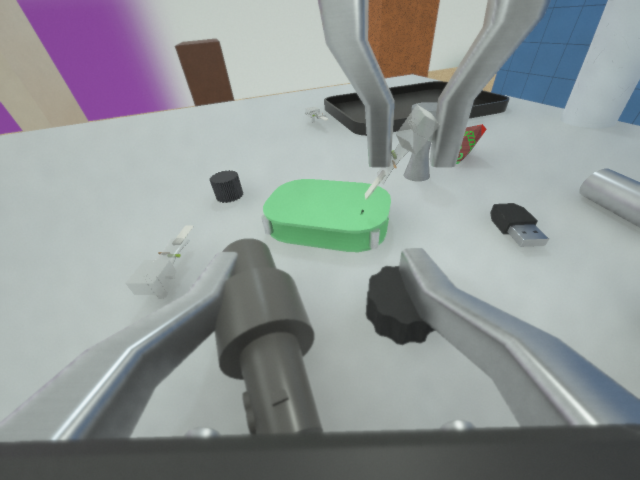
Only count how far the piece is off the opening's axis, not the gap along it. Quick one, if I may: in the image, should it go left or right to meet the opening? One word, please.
left

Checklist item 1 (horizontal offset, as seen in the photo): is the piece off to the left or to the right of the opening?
Right

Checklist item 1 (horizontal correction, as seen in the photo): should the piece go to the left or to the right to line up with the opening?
Left

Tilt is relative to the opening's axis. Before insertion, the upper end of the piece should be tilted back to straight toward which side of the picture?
Left
